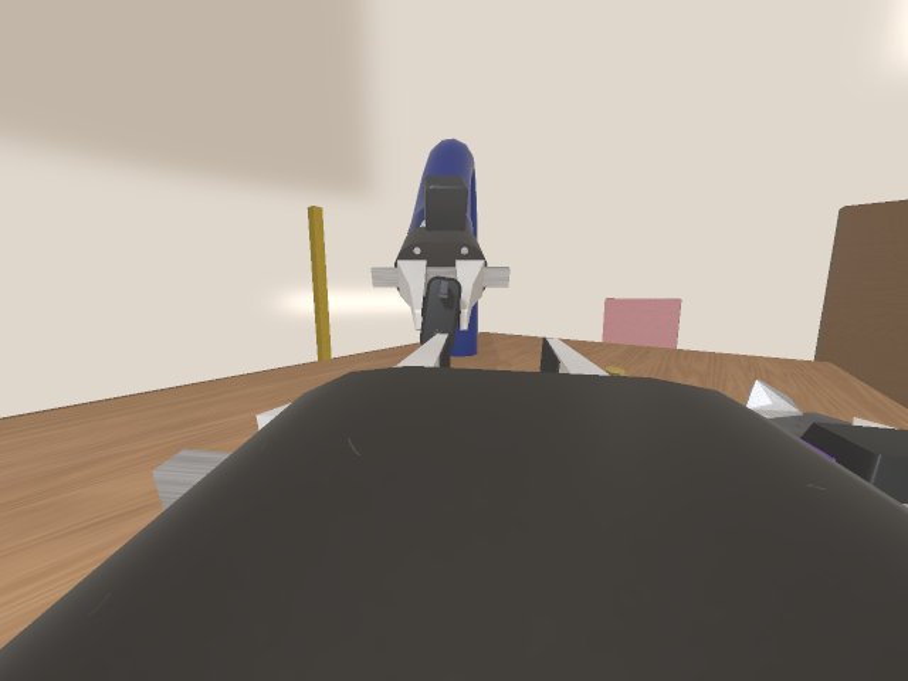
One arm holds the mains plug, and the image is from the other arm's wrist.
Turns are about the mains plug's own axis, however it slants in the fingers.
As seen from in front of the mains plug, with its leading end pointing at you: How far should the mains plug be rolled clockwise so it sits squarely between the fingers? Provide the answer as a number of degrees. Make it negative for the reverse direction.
-8
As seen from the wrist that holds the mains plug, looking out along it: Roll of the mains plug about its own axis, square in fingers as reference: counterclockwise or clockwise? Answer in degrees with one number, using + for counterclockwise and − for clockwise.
8
